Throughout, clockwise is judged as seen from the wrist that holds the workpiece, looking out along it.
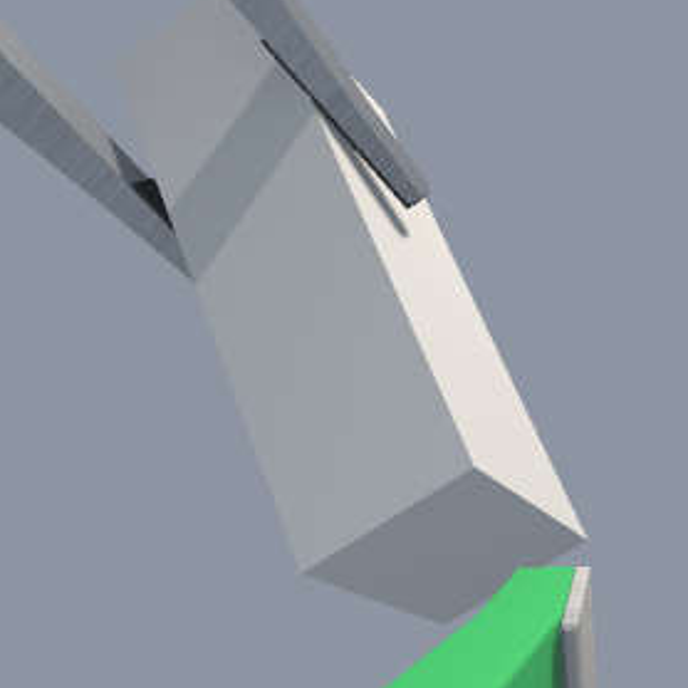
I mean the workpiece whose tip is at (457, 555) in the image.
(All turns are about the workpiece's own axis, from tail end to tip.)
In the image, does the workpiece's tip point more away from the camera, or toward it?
Toward

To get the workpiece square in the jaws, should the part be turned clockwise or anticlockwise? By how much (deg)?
Clockwise, 12.9°

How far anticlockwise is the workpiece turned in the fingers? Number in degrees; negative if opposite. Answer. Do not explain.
12.9
